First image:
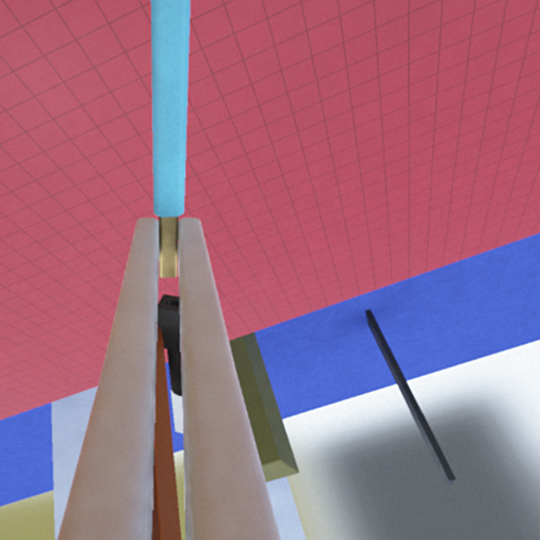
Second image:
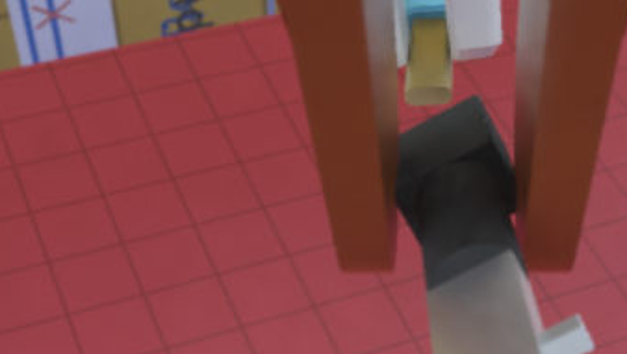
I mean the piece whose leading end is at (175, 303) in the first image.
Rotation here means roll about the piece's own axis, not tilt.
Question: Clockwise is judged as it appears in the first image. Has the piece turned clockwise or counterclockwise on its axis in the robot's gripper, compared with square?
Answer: clockwise
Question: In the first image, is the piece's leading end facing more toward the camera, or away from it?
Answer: toward
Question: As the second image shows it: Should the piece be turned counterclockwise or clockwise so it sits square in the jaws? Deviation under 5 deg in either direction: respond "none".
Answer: clockwise
